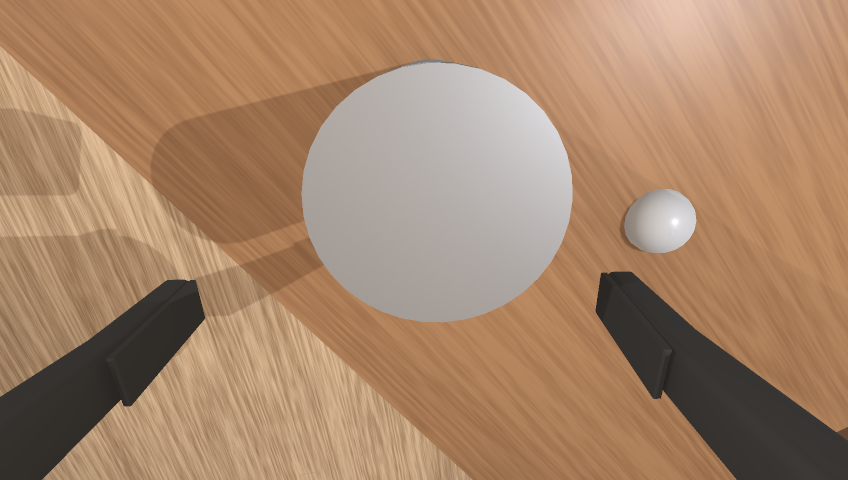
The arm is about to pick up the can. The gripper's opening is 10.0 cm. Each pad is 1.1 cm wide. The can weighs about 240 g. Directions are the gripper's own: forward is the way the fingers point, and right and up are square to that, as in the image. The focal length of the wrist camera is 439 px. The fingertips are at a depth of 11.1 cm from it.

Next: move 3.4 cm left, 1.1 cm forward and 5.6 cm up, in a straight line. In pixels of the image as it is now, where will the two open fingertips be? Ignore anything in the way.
[22, 64] and [460, 52]

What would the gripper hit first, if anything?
The can

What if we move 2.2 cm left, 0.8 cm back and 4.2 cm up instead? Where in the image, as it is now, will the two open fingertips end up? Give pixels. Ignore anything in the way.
[31, 141] and [529, 129]

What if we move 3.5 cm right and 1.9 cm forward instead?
[350, 264] and [695, 257]

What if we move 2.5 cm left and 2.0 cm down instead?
[126, 365] and [494, 359]

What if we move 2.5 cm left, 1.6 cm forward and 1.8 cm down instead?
[156, 325] and [486, 320]

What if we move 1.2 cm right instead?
[247, 298] and [644, 291]

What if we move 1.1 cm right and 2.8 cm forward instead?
[280, 252] and [601, 246]
